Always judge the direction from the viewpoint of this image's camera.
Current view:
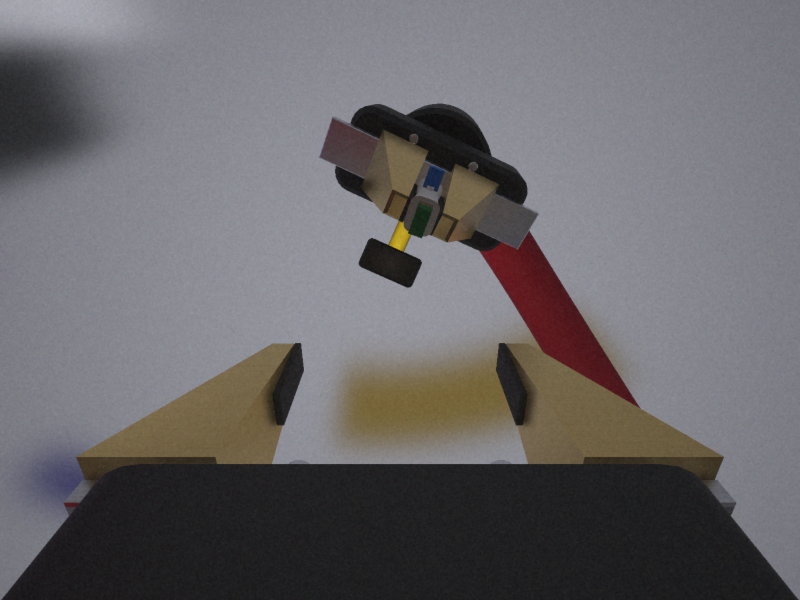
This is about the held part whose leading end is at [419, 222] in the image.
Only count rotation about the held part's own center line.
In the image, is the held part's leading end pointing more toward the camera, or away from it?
toward
